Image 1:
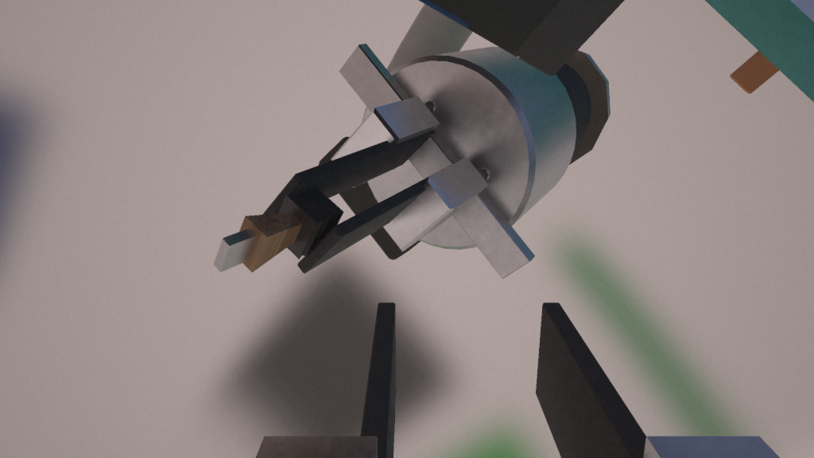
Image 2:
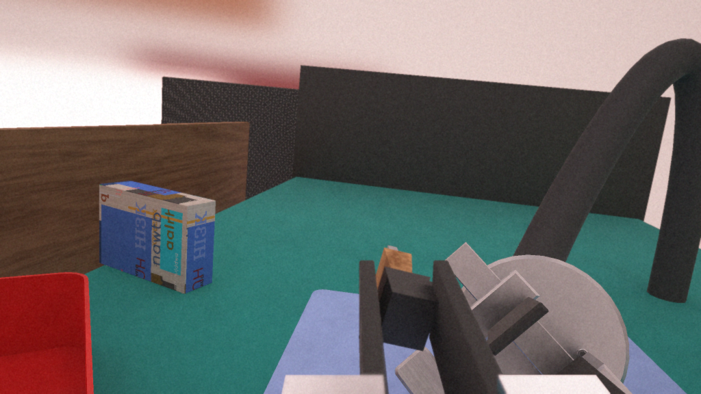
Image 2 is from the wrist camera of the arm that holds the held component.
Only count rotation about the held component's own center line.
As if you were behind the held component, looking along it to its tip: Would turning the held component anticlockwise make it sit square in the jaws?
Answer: Yes
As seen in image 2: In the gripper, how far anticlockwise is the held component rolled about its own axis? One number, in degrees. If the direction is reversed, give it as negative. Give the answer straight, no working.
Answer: -15
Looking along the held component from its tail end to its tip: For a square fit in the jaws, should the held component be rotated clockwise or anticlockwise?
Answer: Anticlockwise
